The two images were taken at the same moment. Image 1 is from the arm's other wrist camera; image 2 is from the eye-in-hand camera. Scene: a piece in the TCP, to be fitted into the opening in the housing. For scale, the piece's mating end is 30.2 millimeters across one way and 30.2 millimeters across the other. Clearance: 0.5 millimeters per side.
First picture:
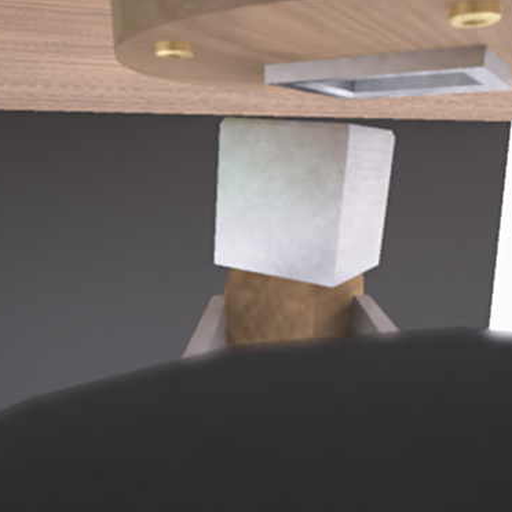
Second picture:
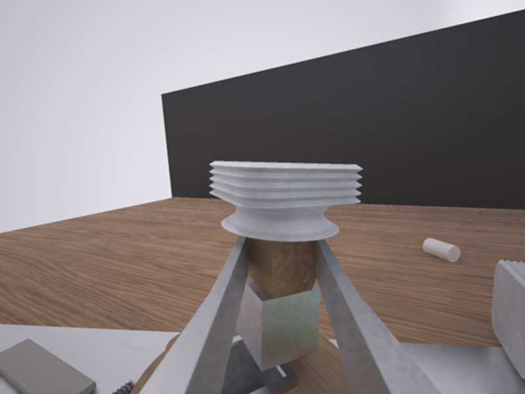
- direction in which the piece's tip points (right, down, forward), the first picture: [0.07, -0.95, -0.29]
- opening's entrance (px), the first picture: (397, 87)
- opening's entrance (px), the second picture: (239, 365)
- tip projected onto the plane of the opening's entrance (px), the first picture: (312, 91)
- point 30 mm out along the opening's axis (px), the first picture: (389, 227)
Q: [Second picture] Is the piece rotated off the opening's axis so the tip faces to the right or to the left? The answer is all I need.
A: left
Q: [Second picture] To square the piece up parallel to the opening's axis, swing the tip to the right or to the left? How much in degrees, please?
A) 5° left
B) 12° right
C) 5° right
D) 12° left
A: C
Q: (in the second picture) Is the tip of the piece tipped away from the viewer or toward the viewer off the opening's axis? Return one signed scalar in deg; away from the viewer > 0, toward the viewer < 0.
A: -1
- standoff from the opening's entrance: 7 mm
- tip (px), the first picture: (312, 124)
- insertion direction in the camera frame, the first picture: [-0.01, -0.96, -0.27]
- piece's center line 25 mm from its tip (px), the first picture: (302, 232)
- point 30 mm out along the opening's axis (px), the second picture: (235, 308)
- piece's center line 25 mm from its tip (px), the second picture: (276, 295)
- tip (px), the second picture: (274, 341)
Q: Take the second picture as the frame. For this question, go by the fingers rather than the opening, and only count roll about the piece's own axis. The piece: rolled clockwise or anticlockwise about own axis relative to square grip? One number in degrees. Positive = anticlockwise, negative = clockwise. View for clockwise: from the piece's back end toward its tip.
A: 29
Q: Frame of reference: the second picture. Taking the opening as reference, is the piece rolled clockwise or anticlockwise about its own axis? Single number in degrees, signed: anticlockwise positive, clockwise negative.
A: 0
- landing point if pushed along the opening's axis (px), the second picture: (275, 354)
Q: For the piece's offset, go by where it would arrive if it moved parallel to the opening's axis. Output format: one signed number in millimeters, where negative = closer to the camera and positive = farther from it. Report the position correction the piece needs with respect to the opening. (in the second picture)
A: -5
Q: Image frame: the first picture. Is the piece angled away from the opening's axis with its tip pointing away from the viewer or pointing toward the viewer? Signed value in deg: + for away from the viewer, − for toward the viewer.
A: -1
